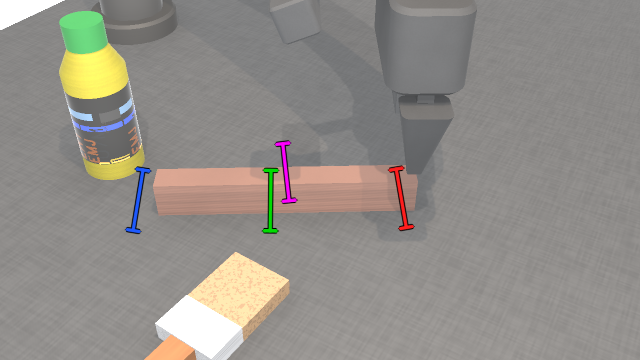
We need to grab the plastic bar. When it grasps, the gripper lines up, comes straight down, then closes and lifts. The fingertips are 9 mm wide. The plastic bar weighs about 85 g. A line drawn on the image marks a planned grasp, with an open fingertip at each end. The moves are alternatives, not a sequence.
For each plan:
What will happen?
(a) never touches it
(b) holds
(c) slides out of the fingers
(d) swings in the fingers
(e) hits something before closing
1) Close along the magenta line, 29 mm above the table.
a
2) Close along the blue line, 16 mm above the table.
e
